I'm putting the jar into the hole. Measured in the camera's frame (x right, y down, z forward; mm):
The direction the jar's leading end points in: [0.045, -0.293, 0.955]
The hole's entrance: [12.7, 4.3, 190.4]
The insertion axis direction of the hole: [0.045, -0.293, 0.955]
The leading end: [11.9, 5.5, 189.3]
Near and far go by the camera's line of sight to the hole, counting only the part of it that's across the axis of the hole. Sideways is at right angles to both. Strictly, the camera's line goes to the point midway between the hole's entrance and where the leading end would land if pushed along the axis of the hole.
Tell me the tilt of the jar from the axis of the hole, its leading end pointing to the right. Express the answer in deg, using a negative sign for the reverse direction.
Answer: 0
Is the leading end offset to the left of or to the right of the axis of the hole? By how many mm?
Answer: left, 0.8 mm
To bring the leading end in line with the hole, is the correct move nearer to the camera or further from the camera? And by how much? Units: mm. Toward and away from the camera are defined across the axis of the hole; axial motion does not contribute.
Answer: nearer, 0.8 mm
